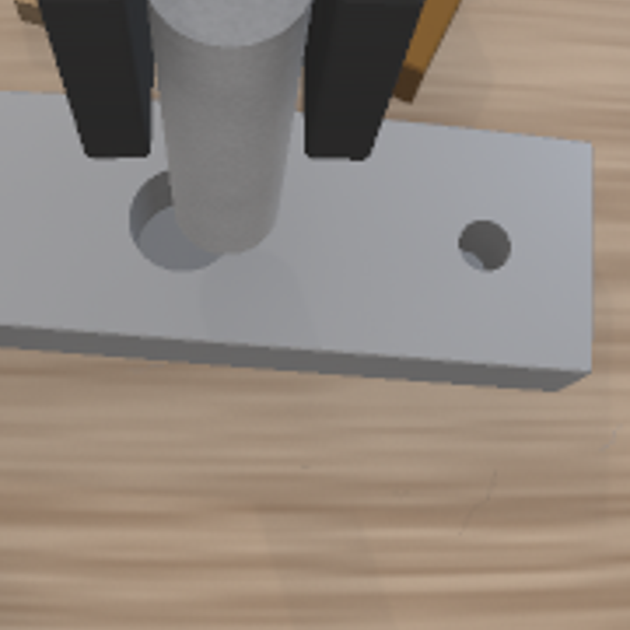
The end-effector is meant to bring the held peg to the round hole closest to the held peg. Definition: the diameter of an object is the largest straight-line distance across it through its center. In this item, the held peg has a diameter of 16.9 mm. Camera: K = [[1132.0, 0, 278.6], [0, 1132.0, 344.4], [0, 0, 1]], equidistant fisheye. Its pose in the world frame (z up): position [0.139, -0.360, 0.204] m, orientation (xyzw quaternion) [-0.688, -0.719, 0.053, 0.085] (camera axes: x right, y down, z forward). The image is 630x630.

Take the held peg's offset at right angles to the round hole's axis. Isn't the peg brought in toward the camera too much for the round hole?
Yes

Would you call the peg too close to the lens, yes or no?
Yes

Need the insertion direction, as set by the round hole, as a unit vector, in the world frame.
[0.00, 0.00, -1.00]

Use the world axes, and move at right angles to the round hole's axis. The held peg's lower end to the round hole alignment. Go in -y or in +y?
-y

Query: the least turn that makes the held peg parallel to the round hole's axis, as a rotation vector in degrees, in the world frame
[0, 0, 0]

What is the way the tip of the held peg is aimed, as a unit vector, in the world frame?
[0.00, 0.00, -1.00]

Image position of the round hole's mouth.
(183, 218)

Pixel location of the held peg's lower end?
(226, 203)

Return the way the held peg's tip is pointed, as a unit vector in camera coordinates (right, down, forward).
[-0.05, 0.19, 0.98]

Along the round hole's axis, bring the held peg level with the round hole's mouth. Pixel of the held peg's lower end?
(226, 223)

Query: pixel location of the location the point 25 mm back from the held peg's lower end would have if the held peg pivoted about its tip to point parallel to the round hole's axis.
(227, 147)
